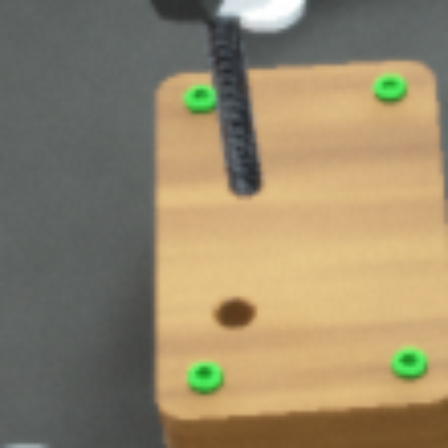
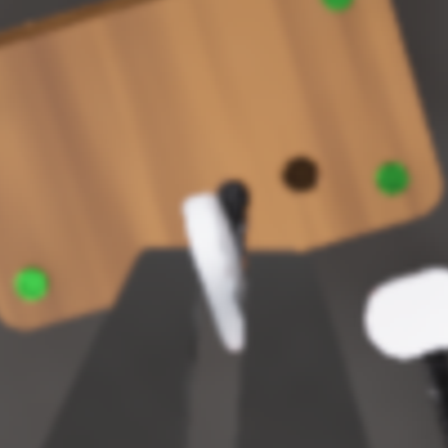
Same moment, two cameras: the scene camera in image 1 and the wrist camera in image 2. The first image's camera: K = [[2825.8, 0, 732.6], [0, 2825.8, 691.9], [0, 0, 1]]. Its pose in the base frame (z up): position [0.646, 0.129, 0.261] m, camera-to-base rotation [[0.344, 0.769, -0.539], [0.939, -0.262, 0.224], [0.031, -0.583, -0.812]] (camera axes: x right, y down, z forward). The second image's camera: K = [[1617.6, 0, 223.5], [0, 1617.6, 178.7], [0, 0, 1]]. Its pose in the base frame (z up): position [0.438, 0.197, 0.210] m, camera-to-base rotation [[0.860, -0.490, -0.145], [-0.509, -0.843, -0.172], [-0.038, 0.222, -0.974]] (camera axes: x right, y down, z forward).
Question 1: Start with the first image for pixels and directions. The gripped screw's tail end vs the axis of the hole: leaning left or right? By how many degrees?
0°

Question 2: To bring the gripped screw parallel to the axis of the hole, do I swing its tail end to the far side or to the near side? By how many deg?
0°

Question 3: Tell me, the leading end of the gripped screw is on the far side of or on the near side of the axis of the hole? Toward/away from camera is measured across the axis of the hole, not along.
Far side

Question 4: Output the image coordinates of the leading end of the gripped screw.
x=246, y=186

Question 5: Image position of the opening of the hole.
x=234, y=312

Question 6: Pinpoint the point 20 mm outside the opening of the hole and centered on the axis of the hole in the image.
x=213, y=185

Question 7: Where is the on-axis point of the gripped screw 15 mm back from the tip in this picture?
x=230, y=85

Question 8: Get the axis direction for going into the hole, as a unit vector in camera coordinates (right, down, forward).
[-0.03, 0.58, 0.81]

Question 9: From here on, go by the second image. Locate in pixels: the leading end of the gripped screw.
x=233, y=194

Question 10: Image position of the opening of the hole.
x=301, y=175

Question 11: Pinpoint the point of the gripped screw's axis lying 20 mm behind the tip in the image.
x=226, y=241

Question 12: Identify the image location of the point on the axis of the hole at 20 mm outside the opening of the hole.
x=302, y=216

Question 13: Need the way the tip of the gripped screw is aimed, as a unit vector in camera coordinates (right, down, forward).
[0.04, -0.22, 0.97]

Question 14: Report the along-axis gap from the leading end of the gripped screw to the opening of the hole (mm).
13 mm

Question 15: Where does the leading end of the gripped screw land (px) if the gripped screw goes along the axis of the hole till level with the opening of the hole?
x=236, y=170

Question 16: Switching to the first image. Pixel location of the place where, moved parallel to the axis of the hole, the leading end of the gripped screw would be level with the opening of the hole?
x=258, y=265
